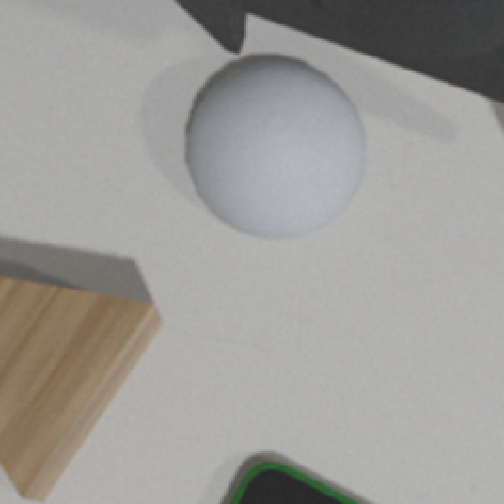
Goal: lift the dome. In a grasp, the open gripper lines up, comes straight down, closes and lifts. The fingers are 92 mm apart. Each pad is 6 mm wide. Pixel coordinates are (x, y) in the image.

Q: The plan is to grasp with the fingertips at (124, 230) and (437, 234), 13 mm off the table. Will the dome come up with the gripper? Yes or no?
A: No
